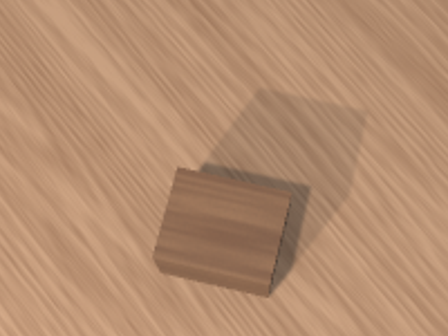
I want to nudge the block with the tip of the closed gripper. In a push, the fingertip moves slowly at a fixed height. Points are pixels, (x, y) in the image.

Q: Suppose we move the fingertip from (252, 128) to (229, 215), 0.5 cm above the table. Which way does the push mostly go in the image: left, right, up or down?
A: down

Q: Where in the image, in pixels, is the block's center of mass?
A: (224, 234)

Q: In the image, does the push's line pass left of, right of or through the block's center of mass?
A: Through it

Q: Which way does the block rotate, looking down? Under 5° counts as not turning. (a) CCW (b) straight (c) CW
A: b
